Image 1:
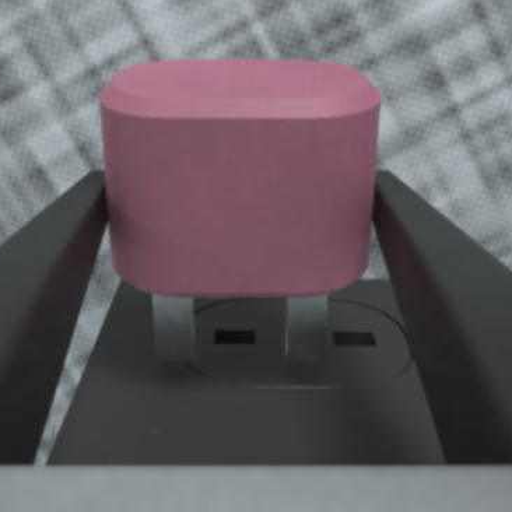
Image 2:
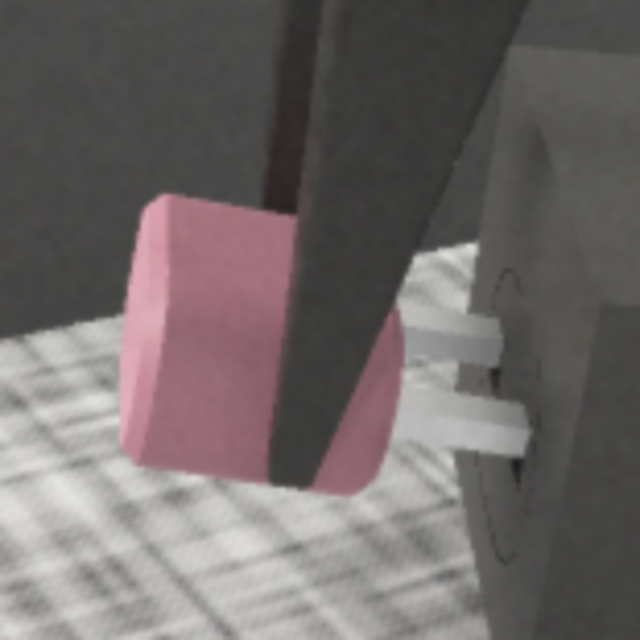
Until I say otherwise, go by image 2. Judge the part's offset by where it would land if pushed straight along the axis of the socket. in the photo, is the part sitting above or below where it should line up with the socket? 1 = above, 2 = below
1
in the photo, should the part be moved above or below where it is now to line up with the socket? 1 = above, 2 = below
2
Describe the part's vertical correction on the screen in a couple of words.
Move it down
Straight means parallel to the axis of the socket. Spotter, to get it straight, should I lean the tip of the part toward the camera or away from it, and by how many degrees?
Toward the camera, 4°
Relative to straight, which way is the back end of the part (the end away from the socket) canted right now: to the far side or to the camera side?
Camera side
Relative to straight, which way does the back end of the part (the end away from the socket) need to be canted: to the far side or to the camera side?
Far side
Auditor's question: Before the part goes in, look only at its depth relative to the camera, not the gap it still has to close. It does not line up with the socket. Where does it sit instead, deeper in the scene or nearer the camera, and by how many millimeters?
Nearer the camera, 13.8 mm
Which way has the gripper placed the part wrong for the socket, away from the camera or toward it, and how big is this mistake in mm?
Toward the camera, 13.8 mm.
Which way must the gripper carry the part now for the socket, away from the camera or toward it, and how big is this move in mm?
Away from the camera, 13.8 mm.
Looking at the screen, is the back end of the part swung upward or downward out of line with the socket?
upward
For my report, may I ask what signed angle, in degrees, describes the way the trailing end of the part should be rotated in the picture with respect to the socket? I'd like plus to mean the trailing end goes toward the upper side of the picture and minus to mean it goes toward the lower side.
-6°
